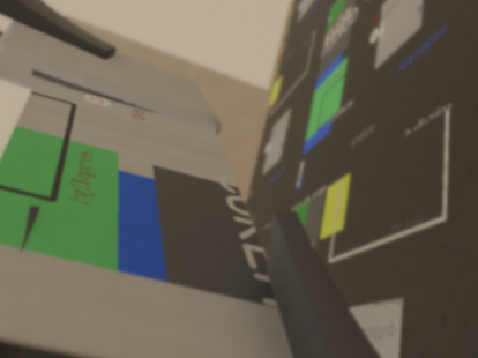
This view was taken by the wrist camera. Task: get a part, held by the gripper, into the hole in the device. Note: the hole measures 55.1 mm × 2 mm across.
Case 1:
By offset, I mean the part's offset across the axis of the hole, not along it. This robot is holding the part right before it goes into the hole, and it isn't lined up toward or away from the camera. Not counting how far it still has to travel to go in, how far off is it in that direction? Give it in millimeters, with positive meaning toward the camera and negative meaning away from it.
+7.6 mm

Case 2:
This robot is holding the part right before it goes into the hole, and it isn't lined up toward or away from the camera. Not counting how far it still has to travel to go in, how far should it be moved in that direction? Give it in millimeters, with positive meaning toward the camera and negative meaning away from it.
-7.6 mm

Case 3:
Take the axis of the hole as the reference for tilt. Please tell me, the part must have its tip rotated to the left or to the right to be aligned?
To the left.

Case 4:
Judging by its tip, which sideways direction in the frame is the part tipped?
Right

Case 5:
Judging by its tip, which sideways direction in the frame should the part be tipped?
Left

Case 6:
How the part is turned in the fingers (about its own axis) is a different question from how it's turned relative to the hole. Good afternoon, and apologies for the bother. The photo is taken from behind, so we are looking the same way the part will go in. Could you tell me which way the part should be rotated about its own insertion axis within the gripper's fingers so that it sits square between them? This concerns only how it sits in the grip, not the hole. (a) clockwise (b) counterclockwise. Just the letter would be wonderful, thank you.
b

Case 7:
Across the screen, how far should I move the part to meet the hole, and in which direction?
5.5 mm to the left

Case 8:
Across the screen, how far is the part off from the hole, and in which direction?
5.5 mm to the right

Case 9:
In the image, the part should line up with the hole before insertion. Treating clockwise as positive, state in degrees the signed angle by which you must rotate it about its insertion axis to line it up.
+5°
